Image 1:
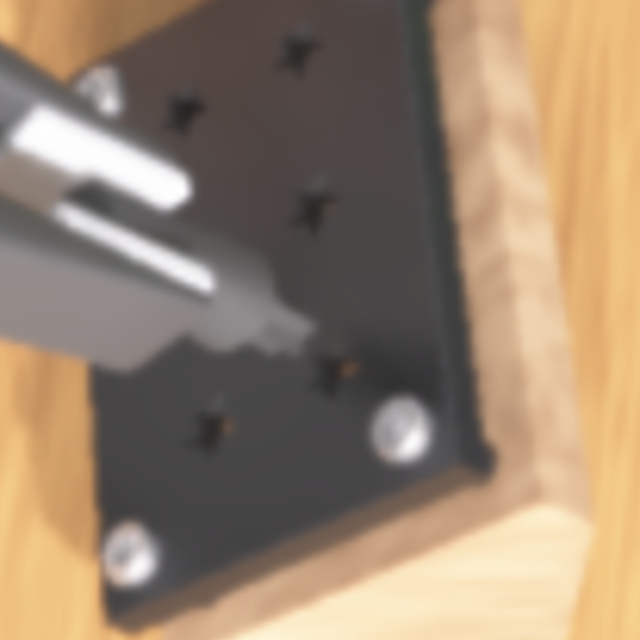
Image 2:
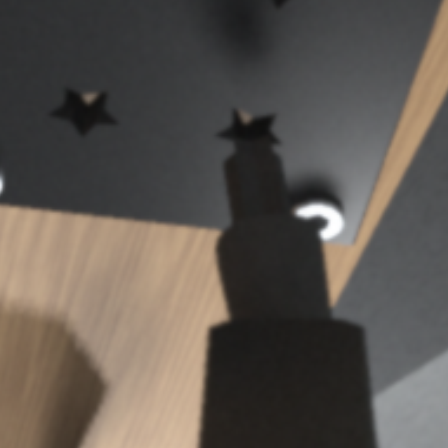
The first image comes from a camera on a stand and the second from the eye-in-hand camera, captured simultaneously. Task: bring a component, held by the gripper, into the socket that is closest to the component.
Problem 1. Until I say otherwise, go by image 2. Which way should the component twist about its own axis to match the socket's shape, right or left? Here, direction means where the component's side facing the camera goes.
right

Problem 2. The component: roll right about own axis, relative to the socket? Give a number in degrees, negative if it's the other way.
-10

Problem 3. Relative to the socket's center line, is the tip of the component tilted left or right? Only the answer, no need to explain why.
left

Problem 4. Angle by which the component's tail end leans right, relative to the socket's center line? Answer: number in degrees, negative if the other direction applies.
9

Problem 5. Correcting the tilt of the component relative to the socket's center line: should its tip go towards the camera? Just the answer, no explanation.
no

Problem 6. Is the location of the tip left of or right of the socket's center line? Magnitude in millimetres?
0 mm

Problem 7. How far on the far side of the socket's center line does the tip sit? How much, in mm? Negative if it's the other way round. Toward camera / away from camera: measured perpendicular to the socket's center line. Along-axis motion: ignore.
-2

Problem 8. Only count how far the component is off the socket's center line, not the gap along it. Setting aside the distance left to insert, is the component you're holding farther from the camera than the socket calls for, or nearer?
Nearer
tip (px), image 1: [291, 332]
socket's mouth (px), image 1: [329, 369]
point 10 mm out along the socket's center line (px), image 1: [261, 339]
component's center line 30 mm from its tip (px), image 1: [120, 233]
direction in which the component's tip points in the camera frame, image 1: [0.53, 0.42, 0.74]
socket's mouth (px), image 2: [250, 132]
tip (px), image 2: [251, 152]
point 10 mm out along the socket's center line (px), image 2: [248, 208]
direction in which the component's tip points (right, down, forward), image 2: [-0.15, -0.80, 0.58]
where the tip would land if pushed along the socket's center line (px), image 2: [252, 114]
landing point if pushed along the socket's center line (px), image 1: [325, 348]

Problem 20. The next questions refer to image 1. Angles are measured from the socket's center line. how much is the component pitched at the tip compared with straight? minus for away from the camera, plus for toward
-9°
